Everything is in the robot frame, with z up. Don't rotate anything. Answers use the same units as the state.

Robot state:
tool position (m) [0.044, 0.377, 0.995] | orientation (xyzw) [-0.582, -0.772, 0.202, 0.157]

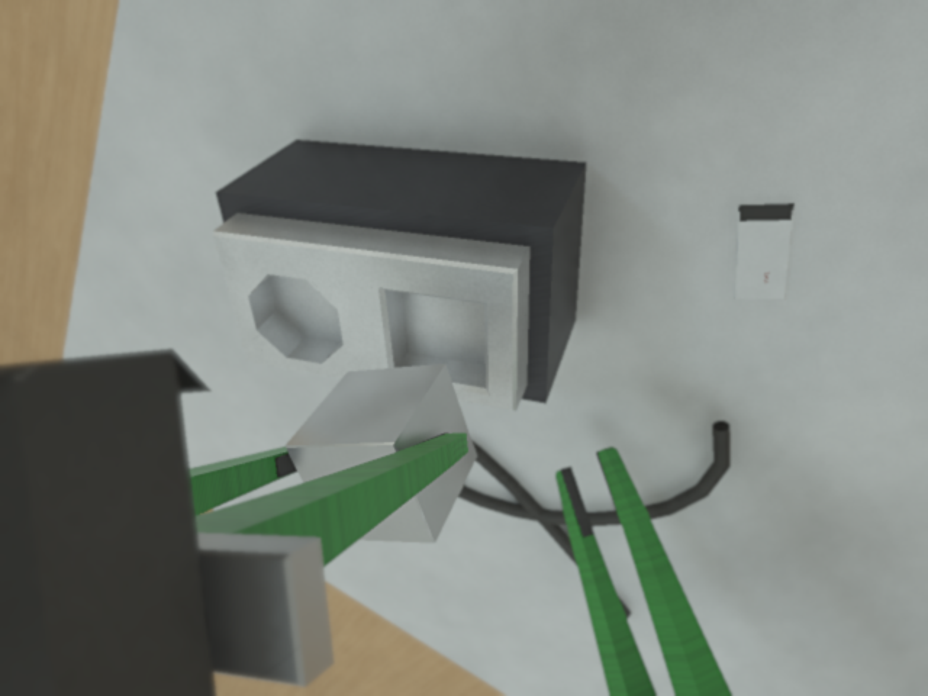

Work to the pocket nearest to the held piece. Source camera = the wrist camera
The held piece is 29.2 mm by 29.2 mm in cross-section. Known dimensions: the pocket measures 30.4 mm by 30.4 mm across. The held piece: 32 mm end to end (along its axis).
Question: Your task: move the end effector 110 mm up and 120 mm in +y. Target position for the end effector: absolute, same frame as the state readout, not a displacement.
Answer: [0.044, 0.497, 1.105]
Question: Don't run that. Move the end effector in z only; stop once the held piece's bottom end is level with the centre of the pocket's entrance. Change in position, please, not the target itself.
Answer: [0.000, 0.000, -0.029]
